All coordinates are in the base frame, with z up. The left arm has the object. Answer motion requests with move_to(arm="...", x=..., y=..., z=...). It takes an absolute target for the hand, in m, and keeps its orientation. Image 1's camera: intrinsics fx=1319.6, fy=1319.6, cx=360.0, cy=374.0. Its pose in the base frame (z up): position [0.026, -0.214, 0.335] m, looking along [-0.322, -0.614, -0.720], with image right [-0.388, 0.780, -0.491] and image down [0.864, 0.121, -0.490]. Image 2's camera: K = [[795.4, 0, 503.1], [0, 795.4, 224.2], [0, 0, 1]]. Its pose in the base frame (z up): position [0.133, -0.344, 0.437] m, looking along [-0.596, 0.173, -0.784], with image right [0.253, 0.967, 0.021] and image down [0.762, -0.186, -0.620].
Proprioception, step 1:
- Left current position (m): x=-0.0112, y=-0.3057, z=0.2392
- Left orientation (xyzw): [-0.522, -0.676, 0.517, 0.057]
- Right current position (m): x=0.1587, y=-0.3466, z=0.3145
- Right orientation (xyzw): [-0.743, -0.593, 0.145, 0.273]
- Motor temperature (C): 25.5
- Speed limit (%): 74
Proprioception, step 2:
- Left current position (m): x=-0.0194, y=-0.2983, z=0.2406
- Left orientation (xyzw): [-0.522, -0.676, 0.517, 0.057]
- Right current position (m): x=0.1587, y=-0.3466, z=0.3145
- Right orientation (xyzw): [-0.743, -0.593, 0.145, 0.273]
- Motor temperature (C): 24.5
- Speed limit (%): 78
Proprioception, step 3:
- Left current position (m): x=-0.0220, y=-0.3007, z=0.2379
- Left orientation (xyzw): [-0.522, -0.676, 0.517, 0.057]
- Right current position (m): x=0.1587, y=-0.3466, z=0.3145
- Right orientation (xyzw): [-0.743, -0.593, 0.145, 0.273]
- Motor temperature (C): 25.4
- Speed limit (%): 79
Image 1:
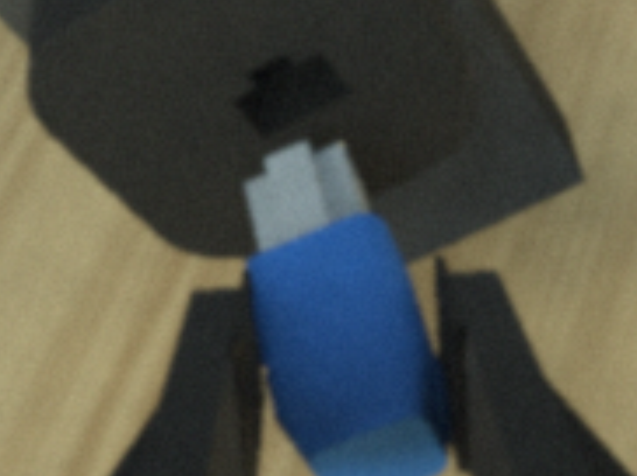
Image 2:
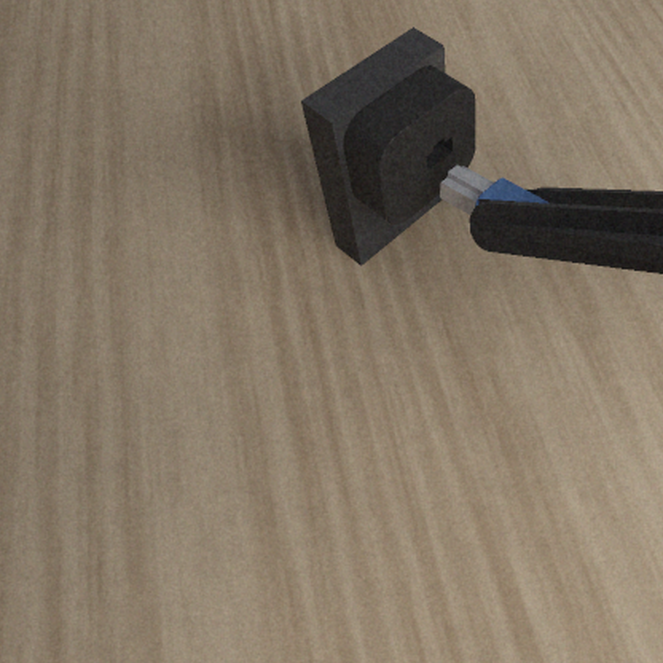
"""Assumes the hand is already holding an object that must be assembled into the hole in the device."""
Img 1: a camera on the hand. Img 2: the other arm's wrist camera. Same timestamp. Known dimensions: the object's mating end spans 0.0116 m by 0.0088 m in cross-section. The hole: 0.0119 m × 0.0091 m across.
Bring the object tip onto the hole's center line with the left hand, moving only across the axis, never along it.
move_to(arm="left", x=-0.0236, y=-0.2984, z=0.2435)
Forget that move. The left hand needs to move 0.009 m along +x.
move_to(arm="left", x=-0.0130, y=-0.3007, z=0.2379)
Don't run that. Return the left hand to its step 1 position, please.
move_to(arm="left", x=-0.0112, y=-0.3057, z=0.2392)
